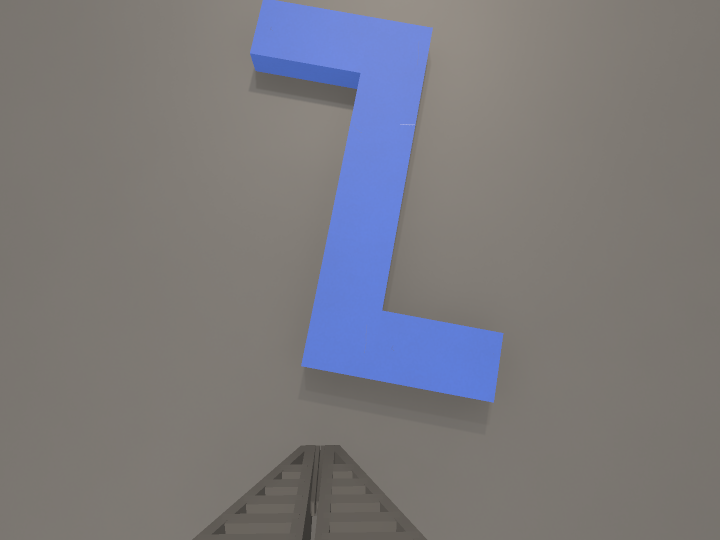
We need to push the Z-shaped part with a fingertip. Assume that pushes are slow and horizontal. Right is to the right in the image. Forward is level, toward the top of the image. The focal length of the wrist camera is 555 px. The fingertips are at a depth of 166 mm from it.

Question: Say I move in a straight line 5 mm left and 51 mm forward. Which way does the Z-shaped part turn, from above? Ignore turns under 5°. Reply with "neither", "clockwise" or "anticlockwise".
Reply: clockwise

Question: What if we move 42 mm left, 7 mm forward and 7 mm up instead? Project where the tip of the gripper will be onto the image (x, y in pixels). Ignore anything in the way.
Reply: (174, 431)

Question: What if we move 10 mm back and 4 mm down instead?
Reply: (320, 484)
